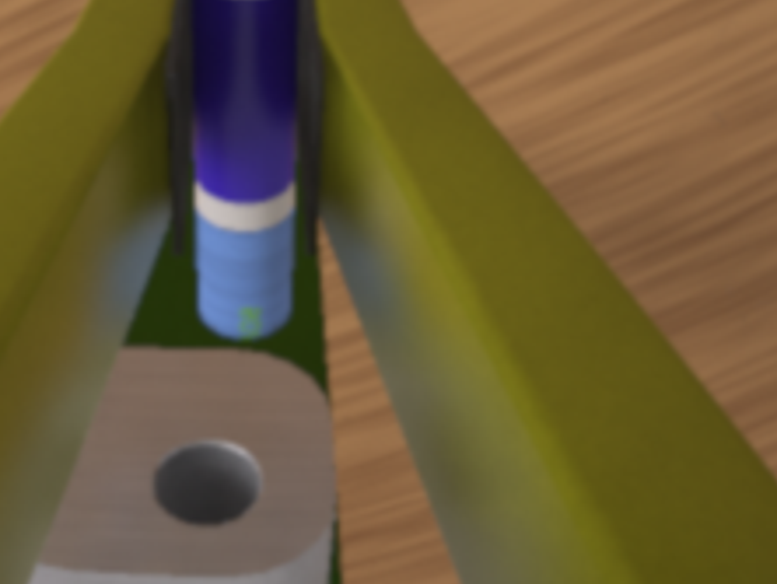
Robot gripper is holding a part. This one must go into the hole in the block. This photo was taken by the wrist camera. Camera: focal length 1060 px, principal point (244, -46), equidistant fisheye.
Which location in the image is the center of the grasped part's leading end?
(245, 308)

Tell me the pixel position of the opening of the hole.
(207, 482)

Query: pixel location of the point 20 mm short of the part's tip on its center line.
(244, 172)

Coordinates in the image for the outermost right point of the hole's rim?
(260, 481)

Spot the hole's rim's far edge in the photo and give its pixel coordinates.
(206, 442)

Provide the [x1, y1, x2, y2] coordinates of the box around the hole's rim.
[153, 442, 260, 524]

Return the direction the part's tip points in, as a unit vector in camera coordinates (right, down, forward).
[0.00, 0.91, 0.41]

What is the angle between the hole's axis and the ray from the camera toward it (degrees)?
37°

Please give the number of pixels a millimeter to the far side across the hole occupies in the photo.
6.5

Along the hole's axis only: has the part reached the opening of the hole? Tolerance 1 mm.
No

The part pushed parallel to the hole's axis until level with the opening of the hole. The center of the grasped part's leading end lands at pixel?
(245, 403)

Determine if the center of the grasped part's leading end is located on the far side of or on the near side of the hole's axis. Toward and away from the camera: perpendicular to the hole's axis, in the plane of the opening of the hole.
Far side

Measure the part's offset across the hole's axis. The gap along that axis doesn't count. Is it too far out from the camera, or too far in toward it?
Too far out from the camera, 13 mm.

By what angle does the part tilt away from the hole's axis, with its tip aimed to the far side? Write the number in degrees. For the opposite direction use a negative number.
0

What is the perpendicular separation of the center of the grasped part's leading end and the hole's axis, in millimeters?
14 mm
